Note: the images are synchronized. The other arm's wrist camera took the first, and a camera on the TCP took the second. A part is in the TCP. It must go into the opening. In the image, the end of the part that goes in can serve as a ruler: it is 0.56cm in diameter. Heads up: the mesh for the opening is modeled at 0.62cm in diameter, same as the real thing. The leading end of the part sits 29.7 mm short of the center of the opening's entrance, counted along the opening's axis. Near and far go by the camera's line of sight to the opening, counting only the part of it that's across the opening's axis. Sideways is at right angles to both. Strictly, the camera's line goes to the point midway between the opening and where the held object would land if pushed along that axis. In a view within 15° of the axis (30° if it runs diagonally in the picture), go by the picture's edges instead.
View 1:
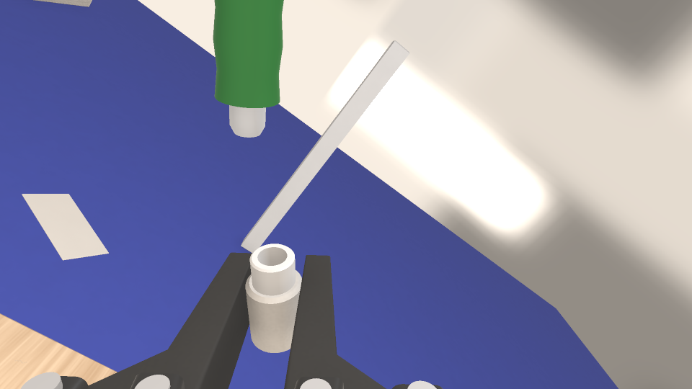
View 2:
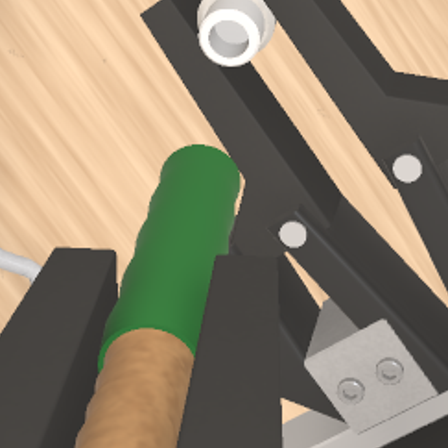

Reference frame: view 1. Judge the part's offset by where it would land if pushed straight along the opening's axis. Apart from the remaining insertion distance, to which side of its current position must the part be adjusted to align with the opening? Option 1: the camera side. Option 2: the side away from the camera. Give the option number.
2

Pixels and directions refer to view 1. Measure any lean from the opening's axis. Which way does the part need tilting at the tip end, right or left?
Right

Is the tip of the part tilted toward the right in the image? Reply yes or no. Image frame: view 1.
no

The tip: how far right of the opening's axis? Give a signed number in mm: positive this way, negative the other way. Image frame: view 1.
-2.8

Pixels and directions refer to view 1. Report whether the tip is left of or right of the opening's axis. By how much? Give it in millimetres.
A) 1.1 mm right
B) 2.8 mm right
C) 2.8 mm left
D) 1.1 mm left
C

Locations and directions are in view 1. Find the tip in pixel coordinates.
x=247, y=132

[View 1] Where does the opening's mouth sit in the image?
x=272, y=256

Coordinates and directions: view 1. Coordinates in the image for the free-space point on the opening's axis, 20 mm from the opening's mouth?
x=267, y=172

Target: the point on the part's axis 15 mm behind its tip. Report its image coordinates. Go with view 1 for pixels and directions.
x=248, y=35

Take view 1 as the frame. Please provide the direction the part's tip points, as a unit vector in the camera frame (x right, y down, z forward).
[-0.13, 0.87, 0.48]

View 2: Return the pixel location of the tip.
x=205, y=161

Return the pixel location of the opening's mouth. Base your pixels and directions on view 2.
x=228, y=39

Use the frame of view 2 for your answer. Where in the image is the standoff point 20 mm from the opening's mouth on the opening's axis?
x=206, y=94

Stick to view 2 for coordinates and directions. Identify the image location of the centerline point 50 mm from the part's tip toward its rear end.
x=136, y=416

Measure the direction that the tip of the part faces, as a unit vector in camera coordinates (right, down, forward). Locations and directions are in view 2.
[-0.01, -0.38, 0.92]

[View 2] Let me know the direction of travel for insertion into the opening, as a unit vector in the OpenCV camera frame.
[0.05, -0.44, 0.89]

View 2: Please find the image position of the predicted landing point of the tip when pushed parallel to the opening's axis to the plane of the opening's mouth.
x=238, y=69

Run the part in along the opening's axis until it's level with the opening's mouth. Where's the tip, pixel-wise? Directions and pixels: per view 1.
x=259, y=270

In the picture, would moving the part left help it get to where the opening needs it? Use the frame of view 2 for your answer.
Yes

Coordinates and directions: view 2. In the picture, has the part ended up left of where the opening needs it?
No

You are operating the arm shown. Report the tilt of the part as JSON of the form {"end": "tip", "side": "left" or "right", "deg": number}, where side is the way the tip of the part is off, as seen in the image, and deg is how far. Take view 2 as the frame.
{"end": "tip", "side": "left", "deg": 2}

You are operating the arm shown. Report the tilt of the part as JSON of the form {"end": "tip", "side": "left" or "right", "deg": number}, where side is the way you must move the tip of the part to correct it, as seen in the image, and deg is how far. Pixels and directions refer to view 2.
{"end": "tip", "side": "right", "deg": 2}
